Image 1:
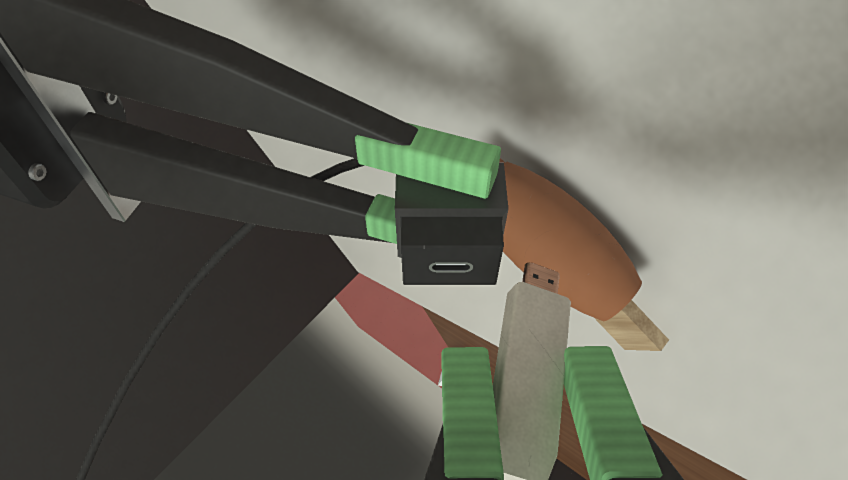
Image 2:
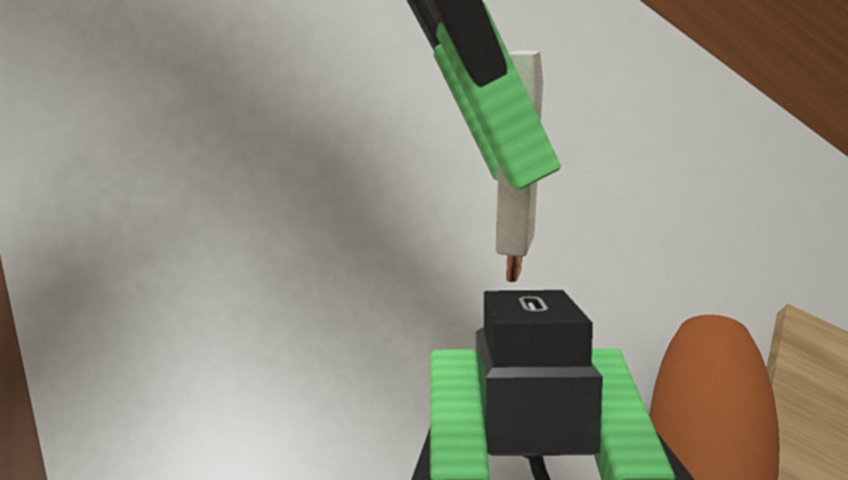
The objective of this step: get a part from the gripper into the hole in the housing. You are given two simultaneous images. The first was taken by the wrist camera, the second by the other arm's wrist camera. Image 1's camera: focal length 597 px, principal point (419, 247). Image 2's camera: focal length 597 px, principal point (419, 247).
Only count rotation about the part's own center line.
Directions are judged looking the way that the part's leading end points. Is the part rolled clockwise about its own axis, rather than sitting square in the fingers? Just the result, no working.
yes

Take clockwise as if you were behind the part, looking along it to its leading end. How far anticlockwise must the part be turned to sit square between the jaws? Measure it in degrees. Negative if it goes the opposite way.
18.2

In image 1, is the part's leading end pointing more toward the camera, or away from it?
away

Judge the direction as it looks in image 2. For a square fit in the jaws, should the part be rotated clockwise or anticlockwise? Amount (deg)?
18.2° anticlockwise

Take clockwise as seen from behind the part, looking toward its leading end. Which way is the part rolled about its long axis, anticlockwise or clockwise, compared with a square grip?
clockwise

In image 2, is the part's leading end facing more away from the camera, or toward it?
away
